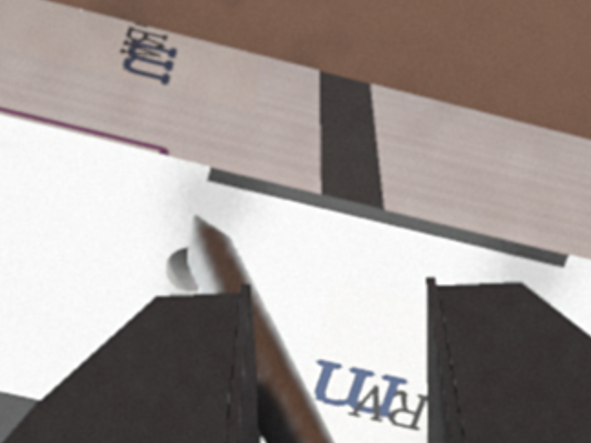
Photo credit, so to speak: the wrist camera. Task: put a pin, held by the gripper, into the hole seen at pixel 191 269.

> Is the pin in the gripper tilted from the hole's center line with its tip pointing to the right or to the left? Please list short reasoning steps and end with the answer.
Tip at (195, 217)
20 mm back along its center line: (256, 349)
If it were straight, that would be at (170, 361)
The difference has a component of 82.5 px to the right
At about 13.55 px/mm, that's 82.5 / 13.55 = 6.1 mm
Its rear end leans asin(6.1 / 20) = 18° that way, so its tip points to the left
So: left

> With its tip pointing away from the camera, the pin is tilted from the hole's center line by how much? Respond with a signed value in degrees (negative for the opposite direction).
4

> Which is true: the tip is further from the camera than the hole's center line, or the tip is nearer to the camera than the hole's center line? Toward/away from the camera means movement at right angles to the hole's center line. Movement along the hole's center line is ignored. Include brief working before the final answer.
Tip at (195, 217), hole at (191, 269)
Gap along the axis ≈ 9.2 mm
Pushed straight in, it lands at (203, 167)
Its miss has a component of 103.1 px nearer to the camera
Scale that way ≈ 8.9 px/mm
Offset = 103.1 / 8.9 = 11.6 mm
So: nearer

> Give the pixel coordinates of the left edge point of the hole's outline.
(165, 265)

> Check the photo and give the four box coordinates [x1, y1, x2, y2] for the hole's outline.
[165, 247, 216, 291]

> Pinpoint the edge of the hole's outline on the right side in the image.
(216, 273)

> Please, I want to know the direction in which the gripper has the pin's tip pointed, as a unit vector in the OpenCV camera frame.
[-0.33, -0.31, 0.89]

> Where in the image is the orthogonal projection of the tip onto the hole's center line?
(181, 326)
